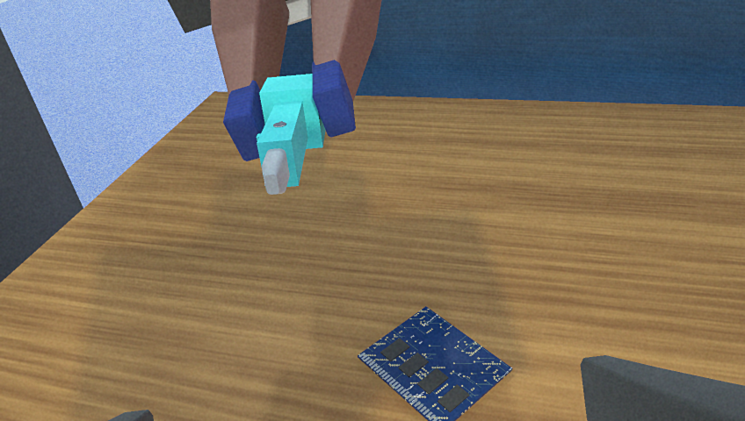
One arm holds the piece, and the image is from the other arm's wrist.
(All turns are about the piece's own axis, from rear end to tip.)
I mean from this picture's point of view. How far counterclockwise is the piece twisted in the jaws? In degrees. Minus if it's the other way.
-12
